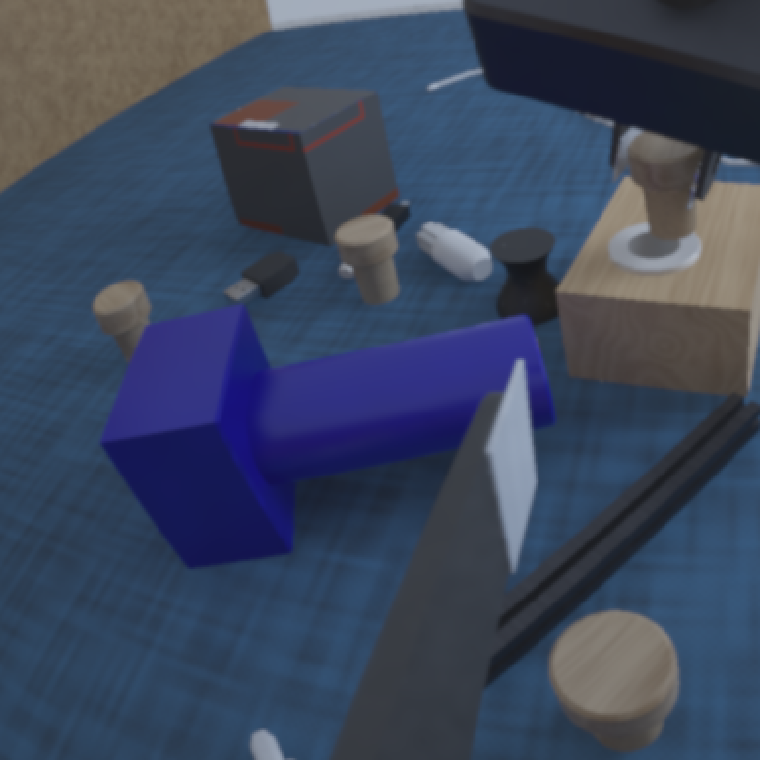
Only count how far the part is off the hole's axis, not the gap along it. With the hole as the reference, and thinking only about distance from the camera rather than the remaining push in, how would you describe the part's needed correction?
Closer to the camera
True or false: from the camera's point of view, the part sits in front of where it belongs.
False
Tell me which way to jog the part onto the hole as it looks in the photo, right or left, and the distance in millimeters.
Left, 6.3 millimeters
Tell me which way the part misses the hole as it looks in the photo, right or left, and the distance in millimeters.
Right, 6.3 millimeters
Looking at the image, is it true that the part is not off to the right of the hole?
No
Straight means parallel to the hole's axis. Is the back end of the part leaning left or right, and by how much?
Left, 2°
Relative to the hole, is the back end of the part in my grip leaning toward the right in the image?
No
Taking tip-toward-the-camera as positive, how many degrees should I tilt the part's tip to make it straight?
4 degrees
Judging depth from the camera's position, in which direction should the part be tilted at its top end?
Away from the camera's position
